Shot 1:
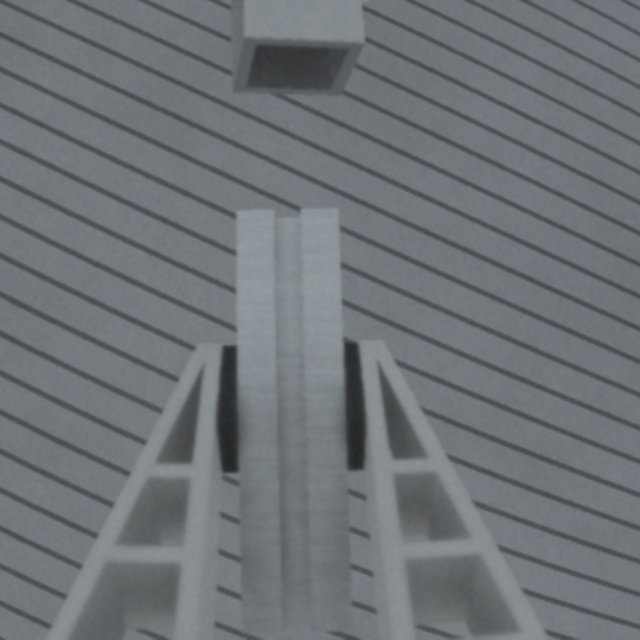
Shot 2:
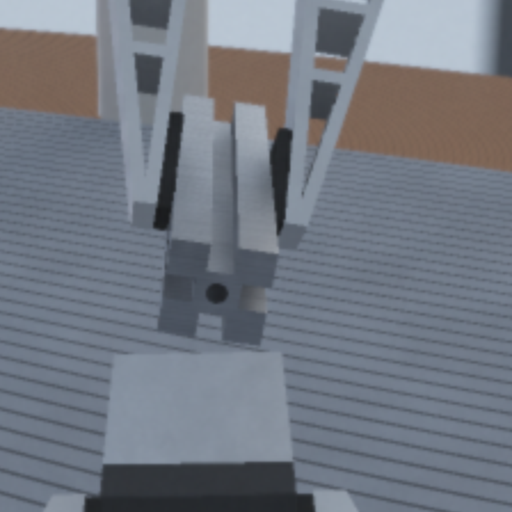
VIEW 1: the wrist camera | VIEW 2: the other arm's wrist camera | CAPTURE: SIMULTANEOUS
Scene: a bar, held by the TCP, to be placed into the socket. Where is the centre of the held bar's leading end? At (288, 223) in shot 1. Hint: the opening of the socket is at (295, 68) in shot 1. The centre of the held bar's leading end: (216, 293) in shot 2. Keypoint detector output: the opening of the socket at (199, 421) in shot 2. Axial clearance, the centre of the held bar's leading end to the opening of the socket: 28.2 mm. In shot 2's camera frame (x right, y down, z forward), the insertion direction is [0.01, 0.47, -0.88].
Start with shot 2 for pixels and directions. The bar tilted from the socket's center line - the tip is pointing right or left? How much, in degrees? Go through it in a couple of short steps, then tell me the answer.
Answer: Tip at (216, 293)
50 mm back along its center line: (217, 160)
If it were straight, that would be at (212, 152)
The difference has a component of 5.0 px right
At about 5.64 px/mm, that's 5.0 / 5.64 = 0.9 mm
Its back end leans asin(0.9 / 50) = 1° that way, so its tip points left
Answer: Left, 1 deg
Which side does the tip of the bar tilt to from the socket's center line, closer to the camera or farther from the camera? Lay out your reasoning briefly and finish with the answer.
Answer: Tip at (216, 293)
50 mm back along its center line: (217, 160)
If it were straight, that would be at (212, 152)
The difference has a component of 7.8 px farther from the camera
At about 5.17 px/mm, that's 7.8 / 5.17 = 1.5 mm
Its back end leans asin(1.5 / 50) = 2° that way, so its tip points closer to the camera
Answer: Closer
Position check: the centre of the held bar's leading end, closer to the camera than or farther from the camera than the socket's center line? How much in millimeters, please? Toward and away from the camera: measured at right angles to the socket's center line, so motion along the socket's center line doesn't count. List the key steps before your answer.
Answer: Shot 2: tip at (216, 293), socket at (199, 421)
Shot 1: tip at (288, 223), socket at (295, 68)
Let g be the gap along the axis, d the offset away from shot 2's camera, and s the offset to the right in shot 2
s ≈ 2.6 mm
In shot 2 it looks 17.9 mm out along the axis: 0.59 g - 0.81 d + 0.01 s = 17.9
In shot 1 it looks 24.0 mm out along the axis: 0.88 g + 0.46 d - 0.08 s = 24.0
Solving: g = 28.3 mm, d = -1.5 mm
Answer: Closer, 1.5 mm
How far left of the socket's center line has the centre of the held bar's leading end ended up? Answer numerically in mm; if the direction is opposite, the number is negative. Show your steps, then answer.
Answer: Tip at (216, 293), socket at (199, 421)
Gap along the axis ≈ 28.2 mm
Pushed straight in, it lands at (220, 409)
Its miss has a component of 21.1 px right
Scale that way ≈ 8.26 px/mm
Offset = 21.1 / 8.26 = 2.6 mm
Answer: -2.6
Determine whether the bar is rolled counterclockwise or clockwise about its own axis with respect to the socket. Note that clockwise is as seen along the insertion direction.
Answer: Counterclockwise
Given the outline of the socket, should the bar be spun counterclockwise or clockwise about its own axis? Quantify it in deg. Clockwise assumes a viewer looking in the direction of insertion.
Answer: Clockwise, 10 deg
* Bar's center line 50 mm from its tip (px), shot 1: (295, 551)
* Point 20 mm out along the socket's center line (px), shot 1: (300, 178)
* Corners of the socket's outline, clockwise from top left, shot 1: (256, 44), (349, 48), (331, 90), (245, 87)
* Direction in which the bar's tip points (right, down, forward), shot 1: [-0.03, -0.93, 0.36]
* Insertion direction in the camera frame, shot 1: [-0.05, -0.92, 0.38]
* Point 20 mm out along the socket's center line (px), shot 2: (198, 334)
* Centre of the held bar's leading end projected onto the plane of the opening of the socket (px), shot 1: (282, 63)
